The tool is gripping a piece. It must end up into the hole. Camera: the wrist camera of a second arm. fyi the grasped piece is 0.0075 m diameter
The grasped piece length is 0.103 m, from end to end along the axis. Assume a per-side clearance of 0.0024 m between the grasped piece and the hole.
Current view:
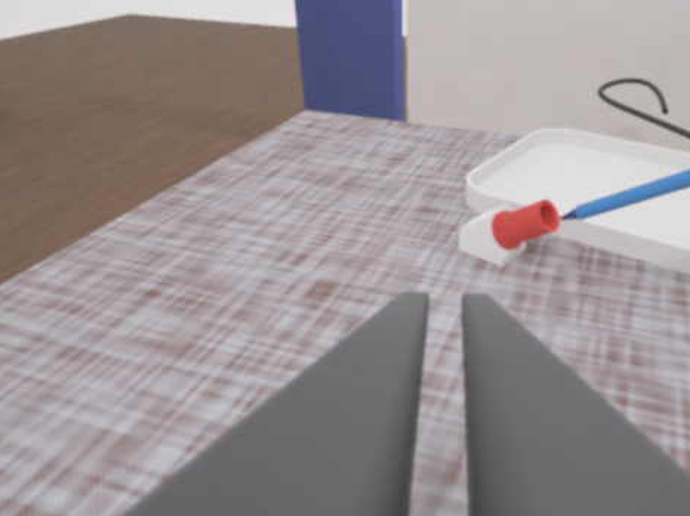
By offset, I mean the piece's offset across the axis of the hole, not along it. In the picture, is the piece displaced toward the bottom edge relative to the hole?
Yes
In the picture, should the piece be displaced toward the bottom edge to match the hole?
No
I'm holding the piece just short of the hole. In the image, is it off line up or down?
down
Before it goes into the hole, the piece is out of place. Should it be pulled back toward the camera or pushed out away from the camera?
Pushed out
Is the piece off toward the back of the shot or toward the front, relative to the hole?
Toward the front
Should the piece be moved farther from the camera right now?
Yes
